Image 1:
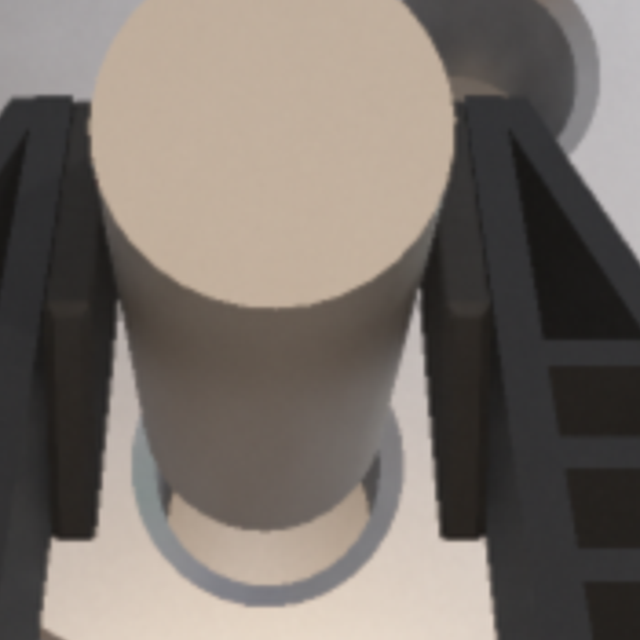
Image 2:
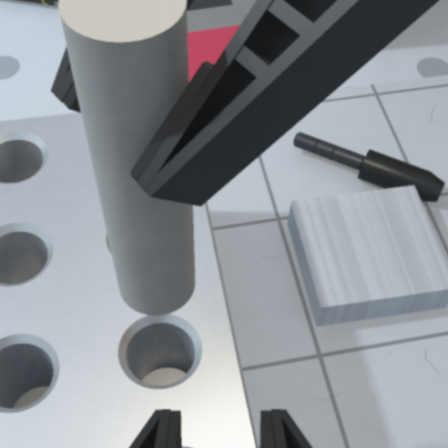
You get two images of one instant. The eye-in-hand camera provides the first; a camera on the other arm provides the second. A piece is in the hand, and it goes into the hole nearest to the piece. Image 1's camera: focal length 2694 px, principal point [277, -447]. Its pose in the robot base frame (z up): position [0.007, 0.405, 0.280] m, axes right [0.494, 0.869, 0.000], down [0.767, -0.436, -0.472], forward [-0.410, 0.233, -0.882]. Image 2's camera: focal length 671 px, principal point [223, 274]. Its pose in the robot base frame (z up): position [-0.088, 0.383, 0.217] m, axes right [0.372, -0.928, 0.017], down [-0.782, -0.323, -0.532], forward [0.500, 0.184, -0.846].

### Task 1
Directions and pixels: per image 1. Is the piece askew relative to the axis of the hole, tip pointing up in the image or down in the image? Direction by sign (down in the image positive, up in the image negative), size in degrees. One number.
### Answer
0
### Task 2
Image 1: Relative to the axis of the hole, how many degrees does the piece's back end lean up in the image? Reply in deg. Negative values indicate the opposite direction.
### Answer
0
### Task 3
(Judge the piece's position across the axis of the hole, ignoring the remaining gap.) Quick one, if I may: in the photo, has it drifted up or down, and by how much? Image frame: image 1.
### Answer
Down, 1 mm
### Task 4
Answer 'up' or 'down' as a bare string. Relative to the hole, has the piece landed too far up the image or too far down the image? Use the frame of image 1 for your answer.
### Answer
down
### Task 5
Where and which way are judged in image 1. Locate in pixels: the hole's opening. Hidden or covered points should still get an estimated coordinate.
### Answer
[267, 462]
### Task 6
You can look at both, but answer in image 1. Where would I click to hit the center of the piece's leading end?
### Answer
[263, 403]
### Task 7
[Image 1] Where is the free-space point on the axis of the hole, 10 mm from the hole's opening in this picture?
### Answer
[267, 438]
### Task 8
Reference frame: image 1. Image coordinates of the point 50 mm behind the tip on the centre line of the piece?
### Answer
[269, 218]
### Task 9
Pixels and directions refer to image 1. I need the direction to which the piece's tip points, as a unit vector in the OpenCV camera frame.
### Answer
[-0.01, 0.46, 0.89]
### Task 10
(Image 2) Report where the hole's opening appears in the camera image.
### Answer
[160, 350]
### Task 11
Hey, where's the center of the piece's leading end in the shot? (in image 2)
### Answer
[157, 282]
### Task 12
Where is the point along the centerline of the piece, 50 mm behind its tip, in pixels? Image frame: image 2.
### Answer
[135, 103]
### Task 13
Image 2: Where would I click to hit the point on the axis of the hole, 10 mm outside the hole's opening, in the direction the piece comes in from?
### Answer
[157, 331]
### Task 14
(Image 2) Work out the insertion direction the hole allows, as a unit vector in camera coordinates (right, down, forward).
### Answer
[-0.02, 0.53, 0.85]
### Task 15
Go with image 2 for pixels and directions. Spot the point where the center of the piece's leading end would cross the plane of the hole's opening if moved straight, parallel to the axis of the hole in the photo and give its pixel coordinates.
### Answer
[165, 347]
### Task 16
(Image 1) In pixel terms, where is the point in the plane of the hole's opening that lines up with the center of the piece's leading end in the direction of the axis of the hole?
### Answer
[265, 482]
